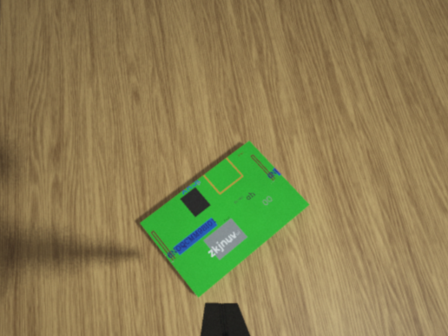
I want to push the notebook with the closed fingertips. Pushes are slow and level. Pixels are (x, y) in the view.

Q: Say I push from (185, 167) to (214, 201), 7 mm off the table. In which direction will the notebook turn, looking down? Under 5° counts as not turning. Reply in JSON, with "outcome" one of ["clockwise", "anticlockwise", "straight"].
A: {"outcome": "straight"}
